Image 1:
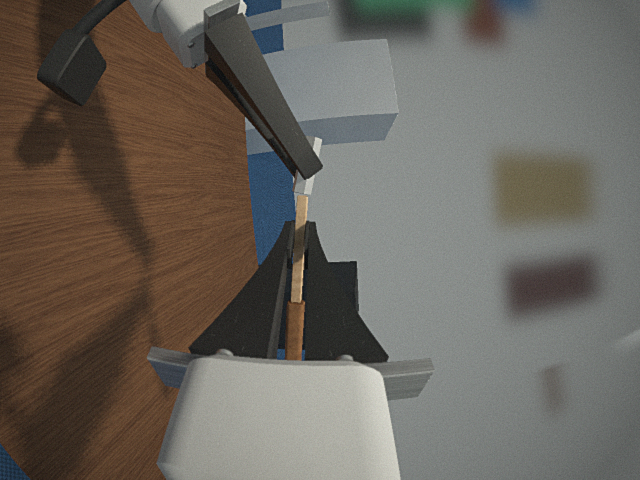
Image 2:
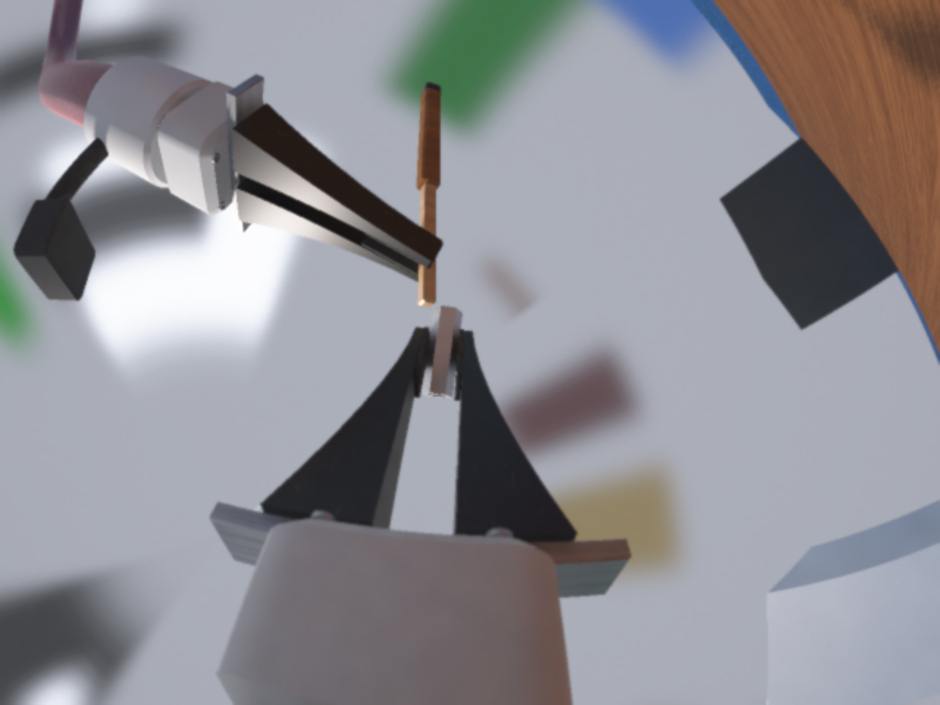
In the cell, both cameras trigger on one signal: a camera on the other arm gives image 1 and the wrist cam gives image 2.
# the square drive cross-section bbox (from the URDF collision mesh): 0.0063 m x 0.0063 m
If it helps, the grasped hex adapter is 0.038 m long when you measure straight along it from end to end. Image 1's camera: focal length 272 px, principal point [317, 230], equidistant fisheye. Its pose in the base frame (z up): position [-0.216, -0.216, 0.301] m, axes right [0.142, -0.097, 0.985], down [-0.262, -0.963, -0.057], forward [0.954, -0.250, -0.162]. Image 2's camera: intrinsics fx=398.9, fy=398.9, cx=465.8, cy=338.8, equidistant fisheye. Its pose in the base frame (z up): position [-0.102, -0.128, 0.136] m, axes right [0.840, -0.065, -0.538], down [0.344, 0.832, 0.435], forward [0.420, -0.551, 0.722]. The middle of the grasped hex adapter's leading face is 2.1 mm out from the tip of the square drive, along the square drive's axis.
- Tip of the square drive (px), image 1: [302, 195]
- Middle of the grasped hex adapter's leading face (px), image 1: [301, 193]
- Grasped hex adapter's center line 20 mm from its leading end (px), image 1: [307, 164]
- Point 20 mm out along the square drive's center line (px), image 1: [305, 164]
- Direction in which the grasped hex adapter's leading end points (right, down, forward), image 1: [-0.20, 0.97, 0.17]
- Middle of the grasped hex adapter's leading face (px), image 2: [448, 310]
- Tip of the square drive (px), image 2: [427, 304]
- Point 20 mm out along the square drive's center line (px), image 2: [427, 347]
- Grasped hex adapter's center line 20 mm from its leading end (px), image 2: [442, 354]
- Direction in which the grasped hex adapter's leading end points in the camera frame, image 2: [0.11, -0.96, 0.27]
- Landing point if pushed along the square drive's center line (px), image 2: [447, 306]
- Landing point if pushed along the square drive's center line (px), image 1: [301, 196]
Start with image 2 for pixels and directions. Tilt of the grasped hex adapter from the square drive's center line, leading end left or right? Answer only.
Right
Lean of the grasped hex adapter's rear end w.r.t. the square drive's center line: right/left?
Left
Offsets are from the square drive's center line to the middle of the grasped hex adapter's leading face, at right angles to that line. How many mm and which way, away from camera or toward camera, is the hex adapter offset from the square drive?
1.7 mm away from the camera.
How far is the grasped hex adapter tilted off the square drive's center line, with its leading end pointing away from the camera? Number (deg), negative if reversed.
-5
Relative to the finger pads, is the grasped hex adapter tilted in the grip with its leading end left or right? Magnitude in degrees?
3 degrees right
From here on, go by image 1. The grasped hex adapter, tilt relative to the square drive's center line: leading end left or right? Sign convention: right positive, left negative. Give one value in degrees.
-7
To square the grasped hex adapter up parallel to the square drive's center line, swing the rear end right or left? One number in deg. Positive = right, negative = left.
-7
